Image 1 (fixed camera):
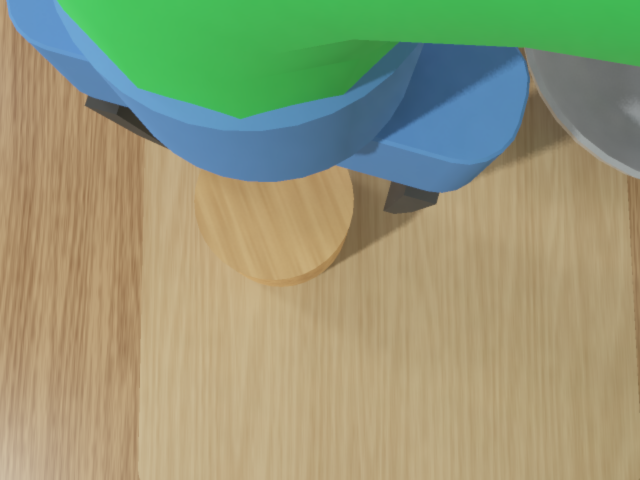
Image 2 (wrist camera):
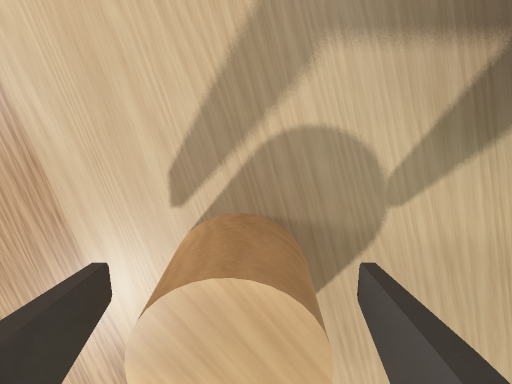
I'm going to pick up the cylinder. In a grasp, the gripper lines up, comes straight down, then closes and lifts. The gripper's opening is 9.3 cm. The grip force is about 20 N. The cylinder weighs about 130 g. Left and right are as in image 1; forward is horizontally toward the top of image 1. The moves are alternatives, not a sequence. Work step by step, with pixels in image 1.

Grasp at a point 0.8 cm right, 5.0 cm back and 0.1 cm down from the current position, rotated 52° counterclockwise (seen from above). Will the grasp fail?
Open fingertips: (224, 339) and (389, 216)
Their height above the table: 3.7 cm
Way in: clear.
The fingers overlap it by 2.4 cm from their tips.
They meet a corner or a slope.
That's too steep for friction to hold.
Answer: Yes.

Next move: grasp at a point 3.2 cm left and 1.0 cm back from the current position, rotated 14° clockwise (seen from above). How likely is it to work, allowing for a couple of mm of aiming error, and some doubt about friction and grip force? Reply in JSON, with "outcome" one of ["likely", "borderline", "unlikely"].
Open fingertips: (132, 139) and (307, 238)
Their height above the table: 3.8 cm
Way in: a finger hits the cylinder at (322, 224).
Answer: {"outcome": "unlikely"}
